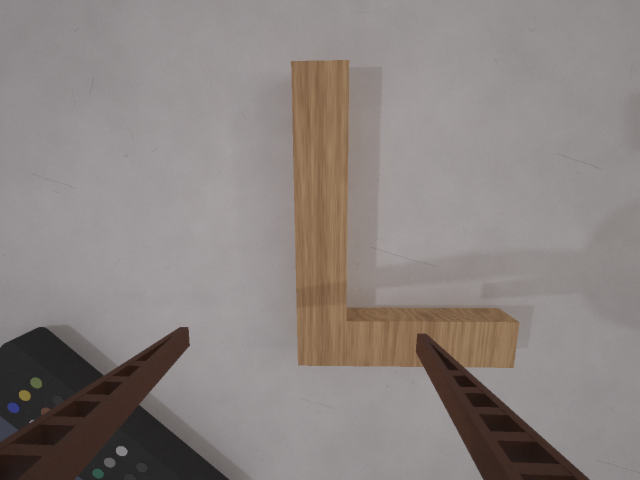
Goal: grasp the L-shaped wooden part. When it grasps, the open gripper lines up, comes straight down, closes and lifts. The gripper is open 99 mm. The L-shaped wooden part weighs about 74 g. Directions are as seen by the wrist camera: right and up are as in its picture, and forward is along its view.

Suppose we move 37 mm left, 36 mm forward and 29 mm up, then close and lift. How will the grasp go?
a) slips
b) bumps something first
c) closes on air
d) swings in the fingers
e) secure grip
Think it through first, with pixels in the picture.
Open fingertips: [153, 262] and [328, 266]
Their height above the table: 9 mm
Way in: a finger hits the L-shaped wooden part at [335, 278].
Answer: b

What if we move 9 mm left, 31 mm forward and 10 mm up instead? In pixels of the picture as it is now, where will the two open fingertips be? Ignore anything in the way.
[198, 299] and [379, 303]
